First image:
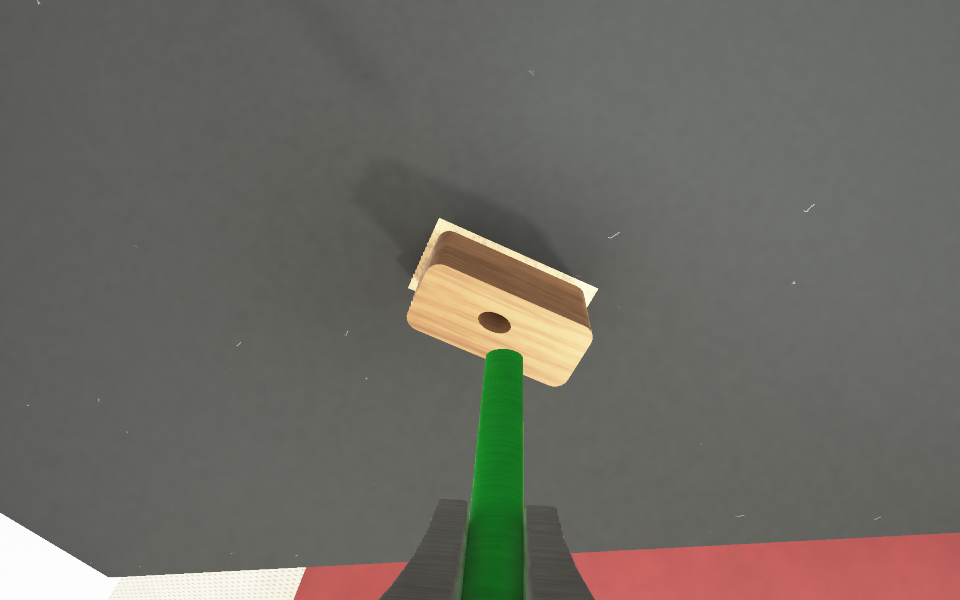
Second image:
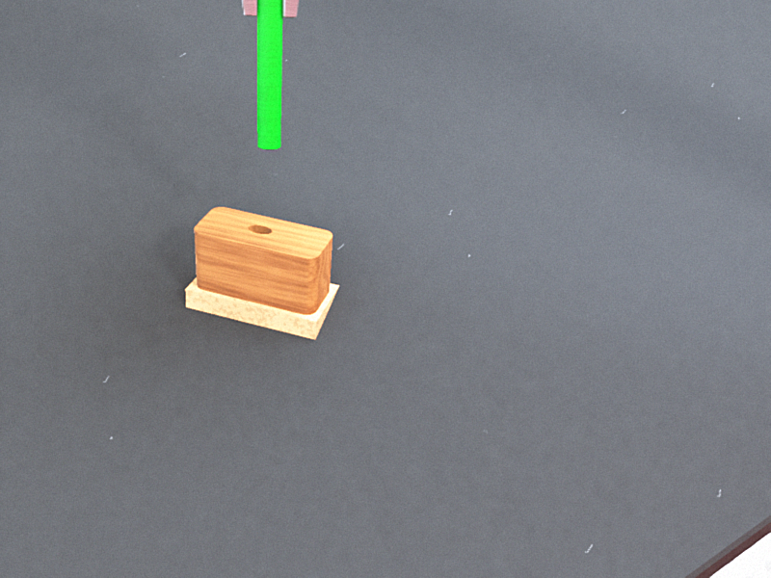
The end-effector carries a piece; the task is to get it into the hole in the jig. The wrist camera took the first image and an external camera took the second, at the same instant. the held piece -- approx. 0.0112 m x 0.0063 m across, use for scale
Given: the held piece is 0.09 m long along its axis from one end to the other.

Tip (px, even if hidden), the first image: [504, 356]
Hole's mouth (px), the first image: [494, 322]
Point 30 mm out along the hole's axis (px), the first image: [490, 367]
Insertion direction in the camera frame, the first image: [0.07, -0.44, 0.89]
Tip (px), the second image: [269, 147]
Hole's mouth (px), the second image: [260, 229]
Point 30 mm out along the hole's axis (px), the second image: [260, 176]
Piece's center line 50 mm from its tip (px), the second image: [269, 47]
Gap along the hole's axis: 40.2 mm
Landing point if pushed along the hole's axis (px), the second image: [268, 219]
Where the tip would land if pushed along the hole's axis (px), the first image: [507, 297]

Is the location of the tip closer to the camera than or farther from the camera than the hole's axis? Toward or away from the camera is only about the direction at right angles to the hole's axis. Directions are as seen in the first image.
Closer

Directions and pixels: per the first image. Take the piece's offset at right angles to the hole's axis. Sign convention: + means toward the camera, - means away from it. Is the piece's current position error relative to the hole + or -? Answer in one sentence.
The error is +.

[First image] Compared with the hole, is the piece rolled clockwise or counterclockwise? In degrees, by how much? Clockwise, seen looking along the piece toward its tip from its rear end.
Counterclockwise, 22.8 deg

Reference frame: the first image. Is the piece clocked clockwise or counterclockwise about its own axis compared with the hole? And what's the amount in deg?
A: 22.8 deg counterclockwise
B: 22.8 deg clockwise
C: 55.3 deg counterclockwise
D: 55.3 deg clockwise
A

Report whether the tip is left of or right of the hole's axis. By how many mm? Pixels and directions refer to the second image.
Right, 4.3 mm

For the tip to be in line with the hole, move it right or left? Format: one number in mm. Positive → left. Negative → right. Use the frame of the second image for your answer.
4.3
